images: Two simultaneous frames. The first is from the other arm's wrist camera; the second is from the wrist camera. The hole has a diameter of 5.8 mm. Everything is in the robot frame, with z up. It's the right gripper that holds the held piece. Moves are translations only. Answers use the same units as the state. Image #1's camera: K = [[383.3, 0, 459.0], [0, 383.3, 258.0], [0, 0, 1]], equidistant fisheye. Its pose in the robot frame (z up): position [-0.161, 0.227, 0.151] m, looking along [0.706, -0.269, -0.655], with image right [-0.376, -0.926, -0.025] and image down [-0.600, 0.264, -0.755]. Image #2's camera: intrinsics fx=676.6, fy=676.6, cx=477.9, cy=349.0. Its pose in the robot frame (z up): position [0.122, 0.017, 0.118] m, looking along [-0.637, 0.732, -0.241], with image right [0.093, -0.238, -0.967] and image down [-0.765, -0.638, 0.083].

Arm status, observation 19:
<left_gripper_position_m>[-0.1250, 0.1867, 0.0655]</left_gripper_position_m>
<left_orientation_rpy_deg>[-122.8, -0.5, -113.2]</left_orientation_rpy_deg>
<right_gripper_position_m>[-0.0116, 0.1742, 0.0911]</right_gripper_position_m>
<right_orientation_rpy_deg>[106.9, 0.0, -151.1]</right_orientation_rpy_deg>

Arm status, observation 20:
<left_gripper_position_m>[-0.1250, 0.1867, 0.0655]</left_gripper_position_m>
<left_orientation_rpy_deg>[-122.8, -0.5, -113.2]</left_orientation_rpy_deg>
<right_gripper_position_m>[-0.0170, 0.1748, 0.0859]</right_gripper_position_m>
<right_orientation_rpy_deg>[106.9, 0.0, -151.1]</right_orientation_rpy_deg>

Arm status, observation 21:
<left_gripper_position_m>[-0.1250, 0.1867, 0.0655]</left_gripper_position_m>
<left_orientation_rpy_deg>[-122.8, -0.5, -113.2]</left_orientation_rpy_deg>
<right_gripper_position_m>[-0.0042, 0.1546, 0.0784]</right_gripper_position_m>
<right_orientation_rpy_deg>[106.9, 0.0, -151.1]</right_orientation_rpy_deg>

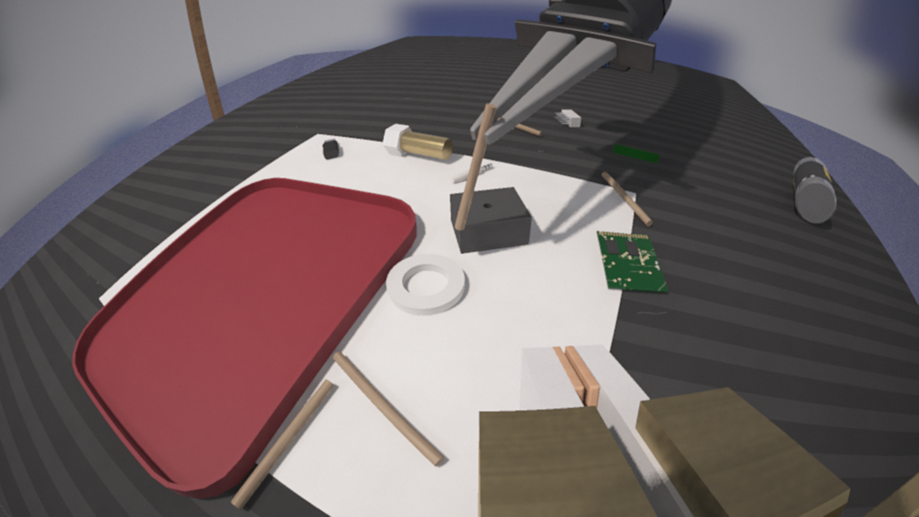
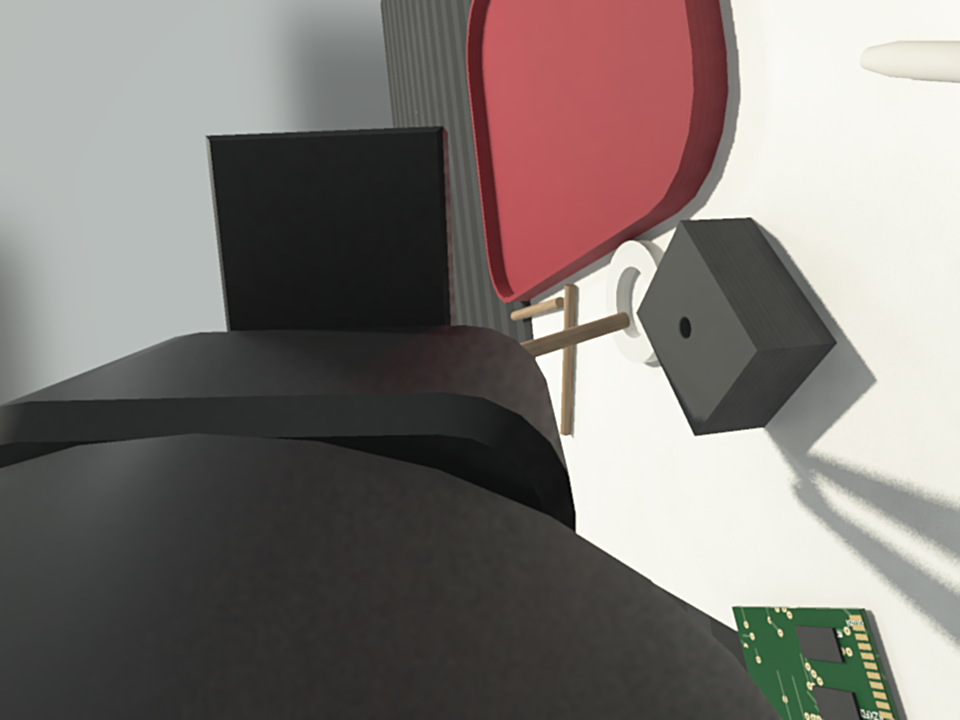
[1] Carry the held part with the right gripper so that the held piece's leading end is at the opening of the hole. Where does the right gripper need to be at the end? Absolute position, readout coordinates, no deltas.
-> [0.0126, 0.1288, 0.0765]
